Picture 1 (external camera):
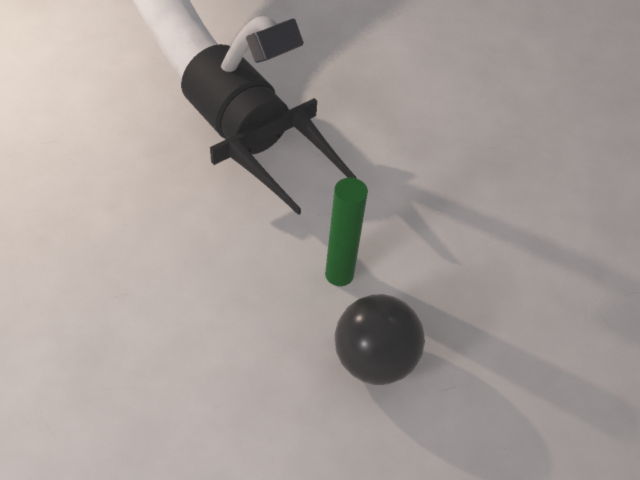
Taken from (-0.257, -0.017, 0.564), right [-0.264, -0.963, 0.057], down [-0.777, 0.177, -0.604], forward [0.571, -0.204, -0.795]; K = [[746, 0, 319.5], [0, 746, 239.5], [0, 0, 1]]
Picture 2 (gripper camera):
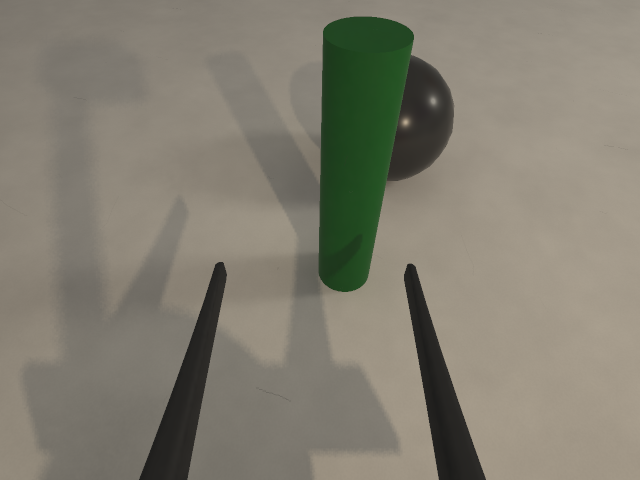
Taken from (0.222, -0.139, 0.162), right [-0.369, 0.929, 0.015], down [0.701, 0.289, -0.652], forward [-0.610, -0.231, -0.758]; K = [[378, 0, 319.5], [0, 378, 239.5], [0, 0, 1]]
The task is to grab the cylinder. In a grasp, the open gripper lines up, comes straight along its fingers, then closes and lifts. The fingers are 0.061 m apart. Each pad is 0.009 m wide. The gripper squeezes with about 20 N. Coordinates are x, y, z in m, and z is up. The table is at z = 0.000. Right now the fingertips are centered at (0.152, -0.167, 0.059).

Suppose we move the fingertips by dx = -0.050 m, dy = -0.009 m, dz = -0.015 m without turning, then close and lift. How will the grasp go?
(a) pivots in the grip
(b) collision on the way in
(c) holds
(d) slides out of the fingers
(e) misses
c

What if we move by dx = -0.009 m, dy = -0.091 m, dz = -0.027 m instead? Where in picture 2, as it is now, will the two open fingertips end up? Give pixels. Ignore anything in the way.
(74, 227) and (206, 229)

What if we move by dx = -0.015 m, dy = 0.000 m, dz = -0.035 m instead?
(258, 290) and (398, 291)

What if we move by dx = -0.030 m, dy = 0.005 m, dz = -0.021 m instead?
(281, 247) and (424, 249)

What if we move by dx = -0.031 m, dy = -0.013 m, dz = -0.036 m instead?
(248, 255) and (378, 257)

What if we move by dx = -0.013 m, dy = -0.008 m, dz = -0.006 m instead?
(228, 245) and (390, 246)

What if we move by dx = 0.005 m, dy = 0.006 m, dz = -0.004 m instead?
(236, 292) and (418, 294)

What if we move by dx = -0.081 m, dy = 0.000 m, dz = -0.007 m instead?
(315, 152) and (441, 153)
